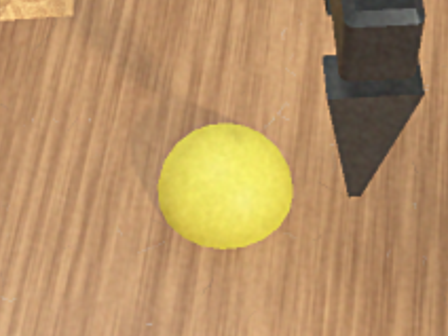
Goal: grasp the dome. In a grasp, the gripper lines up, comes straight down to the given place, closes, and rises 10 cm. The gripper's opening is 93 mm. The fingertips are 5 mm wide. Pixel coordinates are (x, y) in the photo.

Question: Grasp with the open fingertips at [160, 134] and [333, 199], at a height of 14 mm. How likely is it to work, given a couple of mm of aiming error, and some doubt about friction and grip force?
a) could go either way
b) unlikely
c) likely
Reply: a
